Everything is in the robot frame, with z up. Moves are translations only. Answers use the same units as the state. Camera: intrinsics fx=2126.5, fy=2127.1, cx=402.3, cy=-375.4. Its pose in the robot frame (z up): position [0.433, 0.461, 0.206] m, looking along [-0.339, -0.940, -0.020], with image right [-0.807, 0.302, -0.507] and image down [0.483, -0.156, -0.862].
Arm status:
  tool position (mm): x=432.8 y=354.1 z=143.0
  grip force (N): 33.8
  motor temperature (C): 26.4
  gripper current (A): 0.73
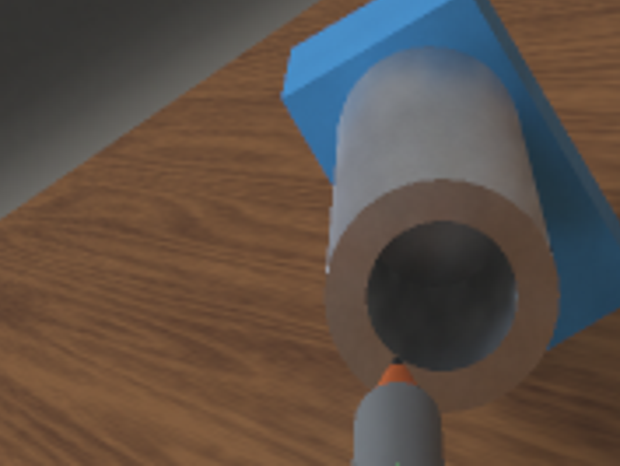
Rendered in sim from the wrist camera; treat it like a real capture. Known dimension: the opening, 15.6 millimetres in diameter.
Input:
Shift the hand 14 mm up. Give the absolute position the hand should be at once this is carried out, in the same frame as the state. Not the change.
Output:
x=432.8 y=354.1 z=157.0
